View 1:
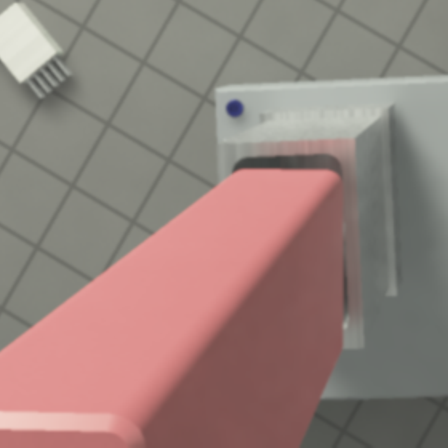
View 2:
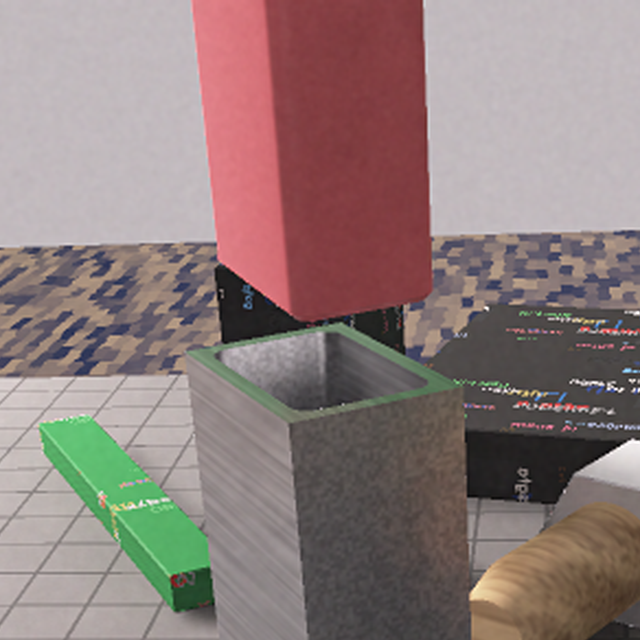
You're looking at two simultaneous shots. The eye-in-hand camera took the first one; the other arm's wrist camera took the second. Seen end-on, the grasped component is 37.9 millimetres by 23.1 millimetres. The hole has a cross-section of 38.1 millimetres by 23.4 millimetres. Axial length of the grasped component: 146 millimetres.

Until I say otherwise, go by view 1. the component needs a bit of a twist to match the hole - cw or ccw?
ccw

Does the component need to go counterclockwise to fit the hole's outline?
Yes

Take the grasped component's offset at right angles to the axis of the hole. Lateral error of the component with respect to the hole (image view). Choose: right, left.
Right

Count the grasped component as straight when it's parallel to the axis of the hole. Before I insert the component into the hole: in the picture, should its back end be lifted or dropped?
Lifted

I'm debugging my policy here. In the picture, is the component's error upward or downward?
Downward

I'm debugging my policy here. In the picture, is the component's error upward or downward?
Downward
